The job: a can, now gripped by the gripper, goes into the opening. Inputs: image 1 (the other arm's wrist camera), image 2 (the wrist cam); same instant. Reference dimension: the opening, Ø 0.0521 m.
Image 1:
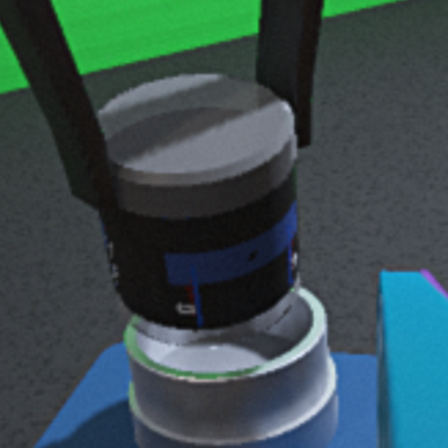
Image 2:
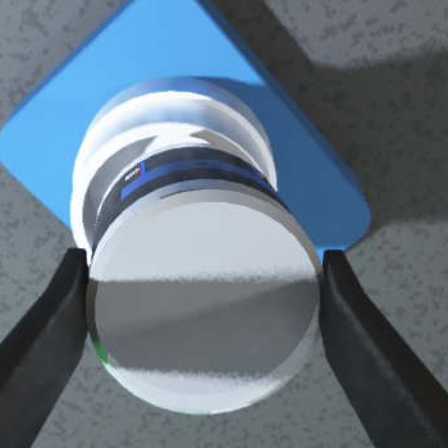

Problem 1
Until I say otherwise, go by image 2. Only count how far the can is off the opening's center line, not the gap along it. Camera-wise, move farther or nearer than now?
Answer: Farther

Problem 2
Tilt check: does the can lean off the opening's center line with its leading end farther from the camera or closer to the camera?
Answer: farther

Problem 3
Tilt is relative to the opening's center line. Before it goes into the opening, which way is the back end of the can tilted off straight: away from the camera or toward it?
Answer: The back end is tilted 11° toward the camera.
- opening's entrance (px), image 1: [224, 322]
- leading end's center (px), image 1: [208, 289]
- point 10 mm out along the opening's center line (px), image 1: [220, 292]
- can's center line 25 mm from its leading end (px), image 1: [199, 216]
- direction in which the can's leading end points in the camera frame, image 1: [0.09, 0.76, 0.65]
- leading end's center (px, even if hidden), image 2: [189, 235]
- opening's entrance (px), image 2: [172, 221]
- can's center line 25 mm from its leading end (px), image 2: [197, 266]
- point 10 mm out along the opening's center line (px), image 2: [171, 237]
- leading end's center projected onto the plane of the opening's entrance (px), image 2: [190, 211]
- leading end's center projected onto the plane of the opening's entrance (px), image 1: [214, 332]
